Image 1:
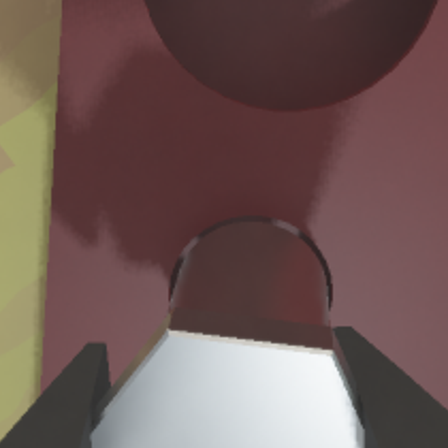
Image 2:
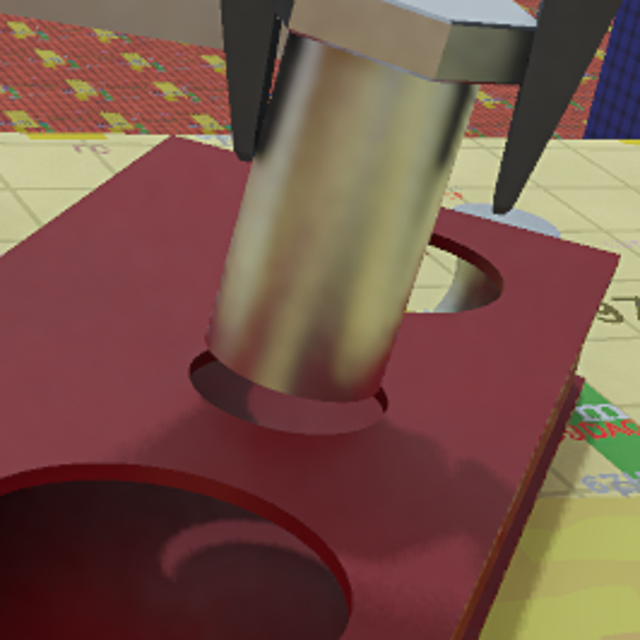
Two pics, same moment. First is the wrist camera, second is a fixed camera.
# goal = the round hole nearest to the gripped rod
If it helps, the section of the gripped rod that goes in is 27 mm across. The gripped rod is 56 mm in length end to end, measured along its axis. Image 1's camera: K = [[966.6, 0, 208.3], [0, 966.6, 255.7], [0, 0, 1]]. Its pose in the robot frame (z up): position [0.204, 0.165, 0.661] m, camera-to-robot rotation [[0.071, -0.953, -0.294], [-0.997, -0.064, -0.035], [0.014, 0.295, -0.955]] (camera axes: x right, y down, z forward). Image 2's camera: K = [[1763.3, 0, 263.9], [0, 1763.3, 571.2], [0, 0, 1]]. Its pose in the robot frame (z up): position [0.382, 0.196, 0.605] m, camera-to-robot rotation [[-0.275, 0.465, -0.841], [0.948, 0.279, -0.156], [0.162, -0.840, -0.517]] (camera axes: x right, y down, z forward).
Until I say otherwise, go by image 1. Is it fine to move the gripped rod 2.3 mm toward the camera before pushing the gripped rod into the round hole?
No. That move goes the wrong way. Tilt the gripped rod's rear end 6° right and 2° toward the camera, pivoting on its tip. Shift the gripped rod 2.3 mm away from the camera. Then guide it straight in.

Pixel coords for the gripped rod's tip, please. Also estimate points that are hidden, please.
[251, 292]

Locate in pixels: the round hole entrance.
[250, 294]

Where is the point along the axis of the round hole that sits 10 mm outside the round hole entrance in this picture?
[254, 314]

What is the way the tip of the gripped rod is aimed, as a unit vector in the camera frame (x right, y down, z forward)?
[0.08, -0.35, 0.93]

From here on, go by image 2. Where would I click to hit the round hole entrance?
[288, 385]

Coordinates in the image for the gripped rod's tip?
[293, 359]

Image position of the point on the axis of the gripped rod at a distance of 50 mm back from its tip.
[395, 24]

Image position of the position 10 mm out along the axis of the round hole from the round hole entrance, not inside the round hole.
[300, 325]

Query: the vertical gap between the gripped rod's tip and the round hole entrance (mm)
5.4 mm

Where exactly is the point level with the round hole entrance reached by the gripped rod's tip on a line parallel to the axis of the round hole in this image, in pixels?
[287, 392]

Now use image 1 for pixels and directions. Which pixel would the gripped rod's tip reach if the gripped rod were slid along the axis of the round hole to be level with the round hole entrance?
[249, 283]

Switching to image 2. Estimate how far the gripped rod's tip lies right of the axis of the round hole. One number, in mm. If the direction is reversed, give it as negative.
-0.1

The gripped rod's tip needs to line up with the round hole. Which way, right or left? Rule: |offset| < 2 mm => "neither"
neither
